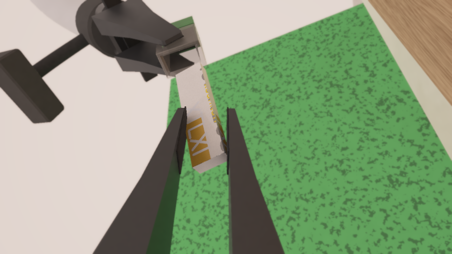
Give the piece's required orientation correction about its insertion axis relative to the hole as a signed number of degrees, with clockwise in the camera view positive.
12.2°
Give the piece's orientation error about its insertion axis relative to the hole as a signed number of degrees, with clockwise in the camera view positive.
-12.2°
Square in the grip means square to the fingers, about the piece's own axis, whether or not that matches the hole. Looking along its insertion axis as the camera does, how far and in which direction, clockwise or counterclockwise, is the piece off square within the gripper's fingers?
It's 26.2° counterclockwise off square in the fingers.
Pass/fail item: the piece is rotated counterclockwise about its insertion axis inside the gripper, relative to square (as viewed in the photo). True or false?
True
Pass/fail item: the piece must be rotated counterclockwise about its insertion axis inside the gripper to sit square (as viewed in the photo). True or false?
False
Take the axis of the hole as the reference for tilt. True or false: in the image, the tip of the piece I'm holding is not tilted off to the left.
False
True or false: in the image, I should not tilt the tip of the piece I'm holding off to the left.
True
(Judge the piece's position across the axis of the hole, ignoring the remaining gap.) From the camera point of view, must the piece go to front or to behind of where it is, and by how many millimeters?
To front, 3.7 mm
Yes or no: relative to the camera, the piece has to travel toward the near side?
Yes
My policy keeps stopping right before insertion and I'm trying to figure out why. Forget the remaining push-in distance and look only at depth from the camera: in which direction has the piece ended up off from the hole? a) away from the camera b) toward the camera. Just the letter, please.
a
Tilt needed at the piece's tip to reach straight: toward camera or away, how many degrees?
Away, 13.2°
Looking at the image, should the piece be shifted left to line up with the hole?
Yes
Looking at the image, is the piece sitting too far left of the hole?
No
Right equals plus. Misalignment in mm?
4.1 mm
